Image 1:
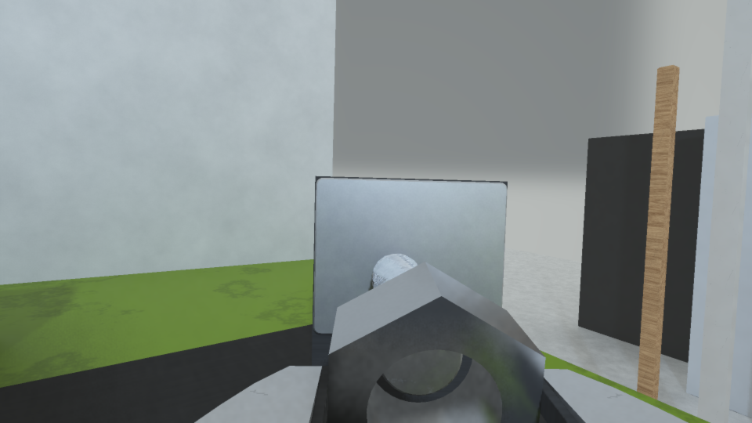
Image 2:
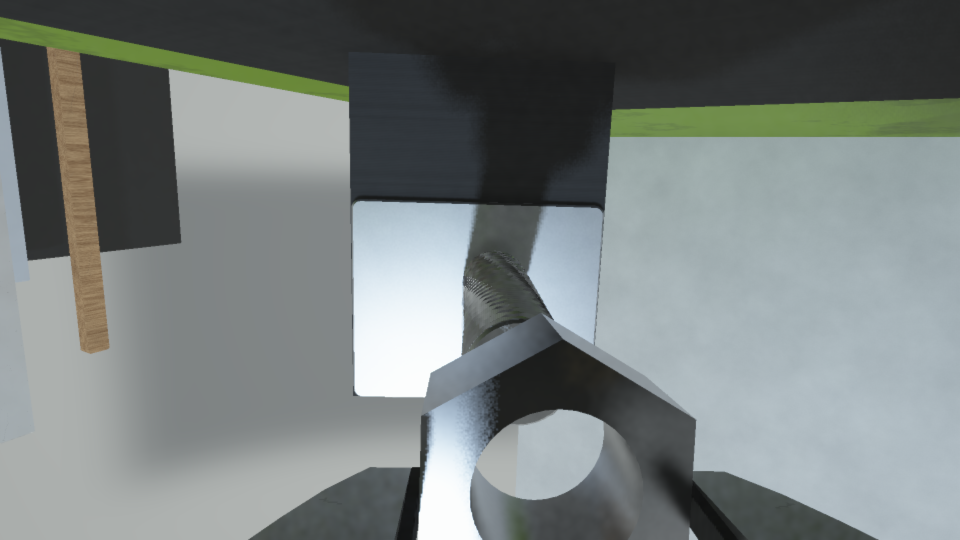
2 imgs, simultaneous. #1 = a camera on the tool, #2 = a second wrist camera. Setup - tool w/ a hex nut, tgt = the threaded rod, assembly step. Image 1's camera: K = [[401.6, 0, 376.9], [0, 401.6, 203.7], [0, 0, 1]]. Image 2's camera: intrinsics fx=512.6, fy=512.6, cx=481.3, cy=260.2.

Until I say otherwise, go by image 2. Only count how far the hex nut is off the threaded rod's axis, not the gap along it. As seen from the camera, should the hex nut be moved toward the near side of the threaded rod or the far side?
near
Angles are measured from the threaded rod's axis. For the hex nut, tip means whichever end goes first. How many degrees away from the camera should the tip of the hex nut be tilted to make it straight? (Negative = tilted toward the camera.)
-5.6°
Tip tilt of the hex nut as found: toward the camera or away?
As found, the tip is tilted 5.6° away from the camera.
